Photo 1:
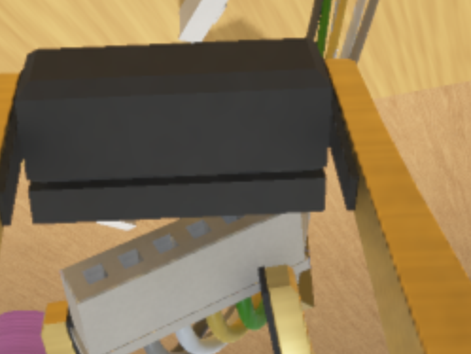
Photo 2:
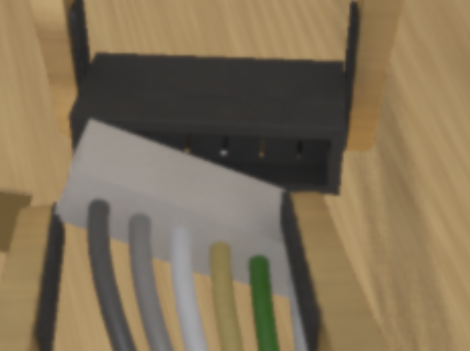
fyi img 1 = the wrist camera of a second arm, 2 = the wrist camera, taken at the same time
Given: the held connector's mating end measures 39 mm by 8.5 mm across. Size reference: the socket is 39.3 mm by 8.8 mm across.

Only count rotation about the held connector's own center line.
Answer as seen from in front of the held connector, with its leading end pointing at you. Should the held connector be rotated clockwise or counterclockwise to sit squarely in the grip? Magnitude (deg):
clockwise, 25°
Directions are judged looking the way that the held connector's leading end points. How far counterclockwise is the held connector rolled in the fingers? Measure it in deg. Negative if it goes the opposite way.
-25
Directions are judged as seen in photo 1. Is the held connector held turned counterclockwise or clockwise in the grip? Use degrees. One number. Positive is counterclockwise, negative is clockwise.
+25
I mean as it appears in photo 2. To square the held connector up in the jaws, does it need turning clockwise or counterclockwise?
counterclockwise
